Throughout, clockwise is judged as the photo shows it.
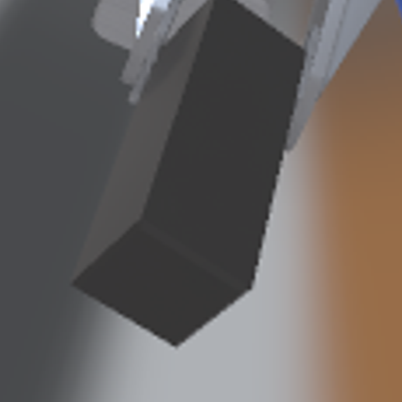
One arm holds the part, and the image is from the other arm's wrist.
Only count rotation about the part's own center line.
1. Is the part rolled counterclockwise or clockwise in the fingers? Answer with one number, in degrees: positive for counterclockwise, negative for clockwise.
-16
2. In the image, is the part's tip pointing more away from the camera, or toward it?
Toward
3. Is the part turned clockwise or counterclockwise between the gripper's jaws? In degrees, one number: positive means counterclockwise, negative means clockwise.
-16
